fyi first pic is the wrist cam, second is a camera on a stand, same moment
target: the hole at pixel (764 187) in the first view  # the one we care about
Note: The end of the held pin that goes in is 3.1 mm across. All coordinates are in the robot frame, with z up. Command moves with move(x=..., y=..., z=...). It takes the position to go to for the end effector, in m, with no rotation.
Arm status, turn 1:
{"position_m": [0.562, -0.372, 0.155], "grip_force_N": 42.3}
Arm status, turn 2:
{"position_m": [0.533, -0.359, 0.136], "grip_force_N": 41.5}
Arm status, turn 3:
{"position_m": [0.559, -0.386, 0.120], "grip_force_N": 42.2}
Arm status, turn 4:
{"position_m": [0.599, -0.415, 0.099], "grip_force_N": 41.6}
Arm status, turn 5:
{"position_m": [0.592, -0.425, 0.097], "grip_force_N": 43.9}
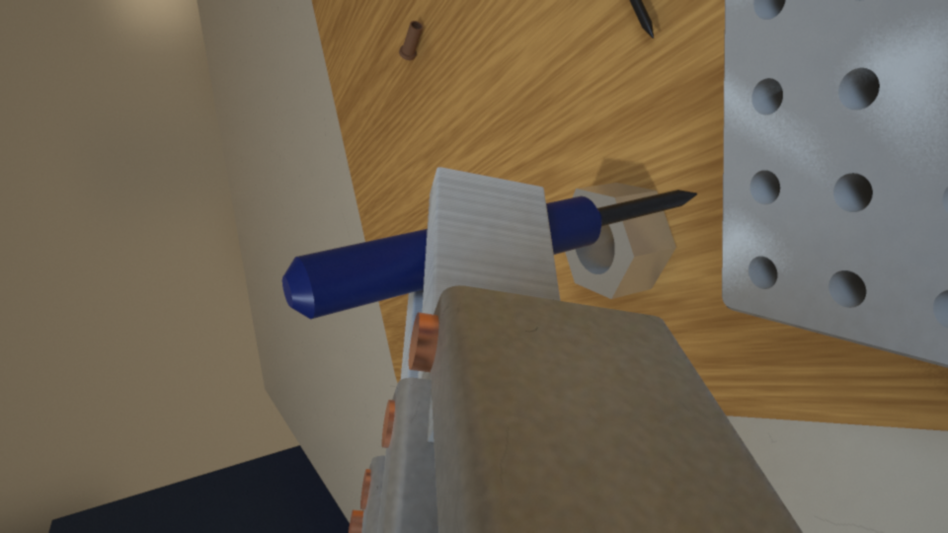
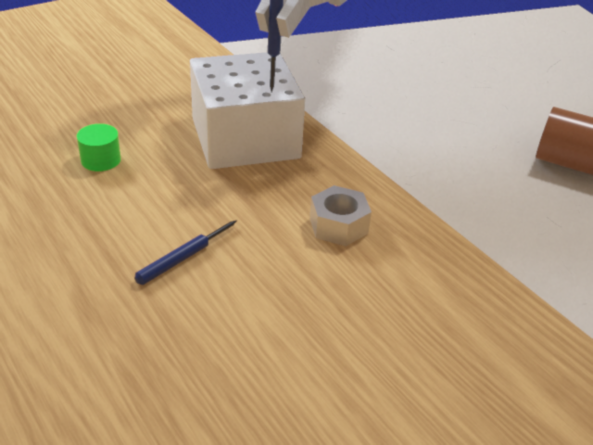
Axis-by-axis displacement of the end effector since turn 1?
[0.030, -0.053, -0.058]
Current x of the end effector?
0.592
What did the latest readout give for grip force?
43.9 N
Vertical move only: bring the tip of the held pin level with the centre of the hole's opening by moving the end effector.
move(x=0.592, y=-0.425, z=0.091)
